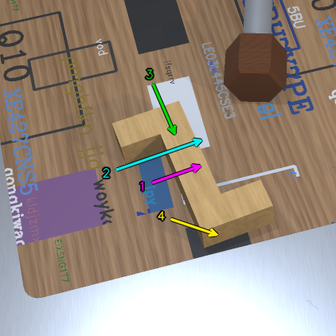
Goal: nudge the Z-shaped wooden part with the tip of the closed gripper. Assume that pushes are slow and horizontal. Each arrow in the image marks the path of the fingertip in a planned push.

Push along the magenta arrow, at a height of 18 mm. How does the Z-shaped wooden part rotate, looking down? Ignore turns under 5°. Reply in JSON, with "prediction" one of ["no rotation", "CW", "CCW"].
{"prediction": "no rotation"}
